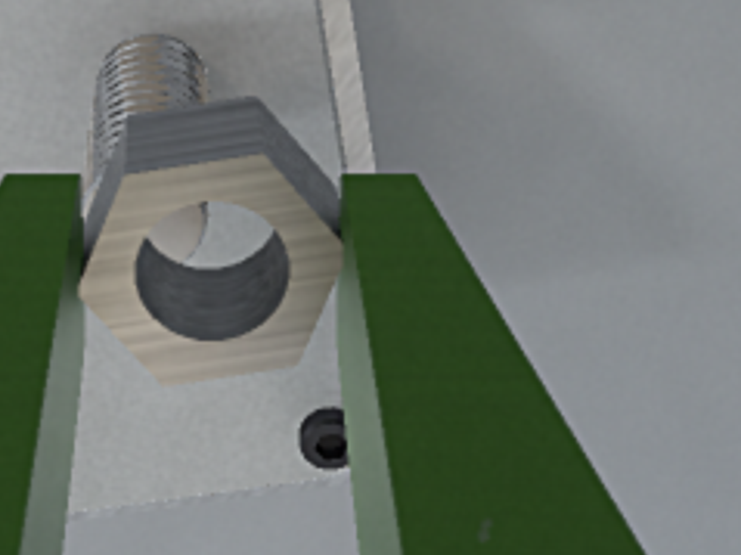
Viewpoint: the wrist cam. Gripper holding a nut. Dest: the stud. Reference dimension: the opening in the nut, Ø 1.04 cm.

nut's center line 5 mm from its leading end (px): [211, 242]
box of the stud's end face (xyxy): [78, 165, 206, 276]
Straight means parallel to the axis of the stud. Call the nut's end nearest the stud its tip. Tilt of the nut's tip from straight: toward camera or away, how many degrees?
Away, 4°
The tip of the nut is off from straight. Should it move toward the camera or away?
toward
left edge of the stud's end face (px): [78, 219]
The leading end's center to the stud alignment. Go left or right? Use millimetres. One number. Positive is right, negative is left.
-5
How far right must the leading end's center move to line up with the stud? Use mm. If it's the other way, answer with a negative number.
-5
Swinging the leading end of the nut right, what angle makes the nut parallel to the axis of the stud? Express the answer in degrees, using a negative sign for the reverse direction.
1
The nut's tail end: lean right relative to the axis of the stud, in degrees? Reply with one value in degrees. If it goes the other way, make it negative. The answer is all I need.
1
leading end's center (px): [209, 204]
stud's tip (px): [142, 222]
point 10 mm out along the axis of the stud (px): [136, 309]
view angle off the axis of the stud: 35°
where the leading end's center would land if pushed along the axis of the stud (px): [209, 178]
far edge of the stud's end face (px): [140, 276]
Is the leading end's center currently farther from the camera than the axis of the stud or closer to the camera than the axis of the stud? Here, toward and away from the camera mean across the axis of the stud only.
closer
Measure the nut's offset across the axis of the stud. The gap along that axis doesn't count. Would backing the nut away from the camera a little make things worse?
No
